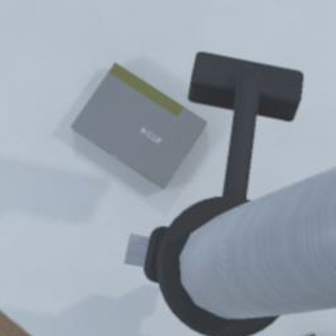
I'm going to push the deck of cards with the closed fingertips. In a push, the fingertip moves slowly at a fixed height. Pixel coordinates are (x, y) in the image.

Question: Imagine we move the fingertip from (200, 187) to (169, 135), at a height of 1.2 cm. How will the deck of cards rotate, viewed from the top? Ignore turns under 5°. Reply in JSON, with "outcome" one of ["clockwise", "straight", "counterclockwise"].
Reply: {"outcome": "counterclockwise"}

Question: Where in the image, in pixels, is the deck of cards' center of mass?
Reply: (139, 125)

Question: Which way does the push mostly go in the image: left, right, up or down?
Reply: up
